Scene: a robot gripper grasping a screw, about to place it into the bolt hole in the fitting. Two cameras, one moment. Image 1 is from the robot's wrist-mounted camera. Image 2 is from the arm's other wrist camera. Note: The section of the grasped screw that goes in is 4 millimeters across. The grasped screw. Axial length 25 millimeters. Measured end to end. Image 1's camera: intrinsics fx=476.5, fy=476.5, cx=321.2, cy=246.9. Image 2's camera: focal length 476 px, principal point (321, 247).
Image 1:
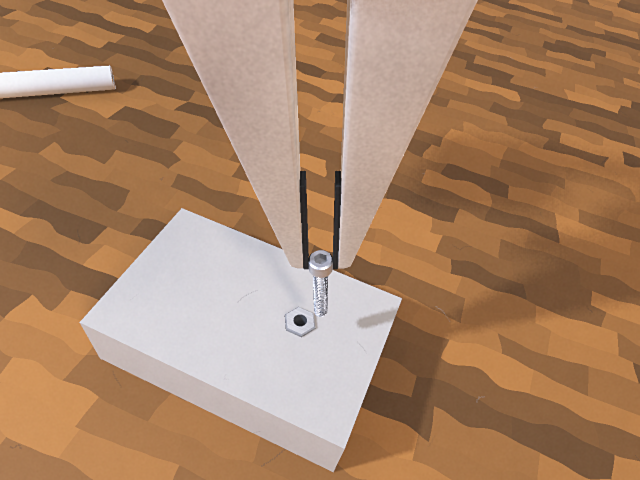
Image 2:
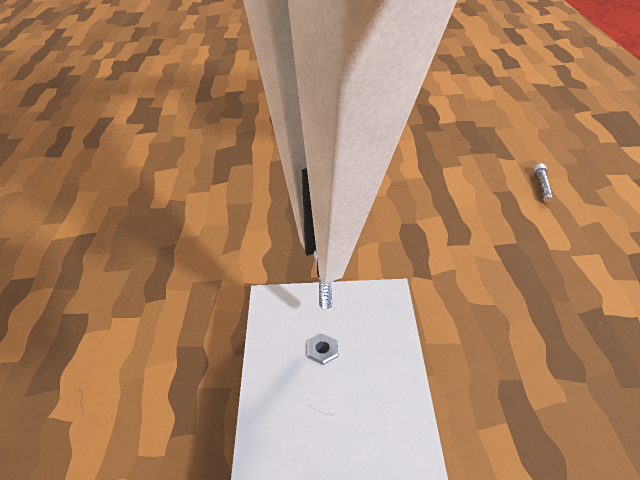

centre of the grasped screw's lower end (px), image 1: (320, 311)
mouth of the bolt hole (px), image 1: (300, 320)
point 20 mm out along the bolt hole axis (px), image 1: (305, 284)
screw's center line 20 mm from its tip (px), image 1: (320, 269)
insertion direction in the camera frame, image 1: [-0.11, 0.63, 0.77]
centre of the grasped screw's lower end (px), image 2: (325, 304)
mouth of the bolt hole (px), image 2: (322, 347)
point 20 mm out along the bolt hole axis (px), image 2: (319, 305)
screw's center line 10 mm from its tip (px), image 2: (326, 284)
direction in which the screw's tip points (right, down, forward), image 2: [0.00, 0.63, 0.77]
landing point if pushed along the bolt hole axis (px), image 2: (327, 329)
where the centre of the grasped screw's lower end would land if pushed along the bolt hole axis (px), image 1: (316, 332)
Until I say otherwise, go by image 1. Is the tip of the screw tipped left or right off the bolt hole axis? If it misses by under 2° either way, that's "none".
right
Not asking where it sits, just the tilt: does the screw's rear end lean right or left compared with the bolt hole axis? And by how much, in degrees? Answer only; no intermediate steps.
left, 6°
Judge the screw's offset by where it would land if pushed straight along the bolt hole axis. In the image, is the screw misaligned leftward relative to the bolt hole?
No
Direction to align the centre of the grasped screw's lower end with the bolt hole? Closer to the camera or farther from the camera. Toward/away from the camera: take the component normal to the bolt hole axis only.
farther
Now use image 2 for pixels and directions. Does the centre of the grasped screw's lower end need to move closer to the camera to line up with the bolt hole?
yes
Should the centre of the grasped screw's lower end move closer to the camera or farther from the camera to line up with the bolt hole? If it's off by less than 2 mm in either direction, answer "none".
closer
